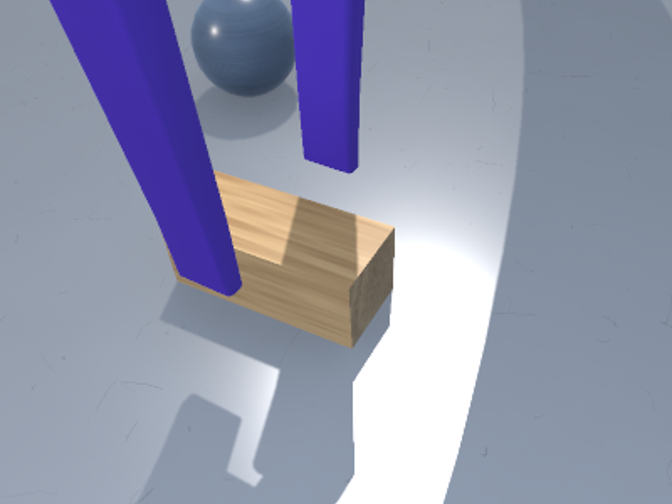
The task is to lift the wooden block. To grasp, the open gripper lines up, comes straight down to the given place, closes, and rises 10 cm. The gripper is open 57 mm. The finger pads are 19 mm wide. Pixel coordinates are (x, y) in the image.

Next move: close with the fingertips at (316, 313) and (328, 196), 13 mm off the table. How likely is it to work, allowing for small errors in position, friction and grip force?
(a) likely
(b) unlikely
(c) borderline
c
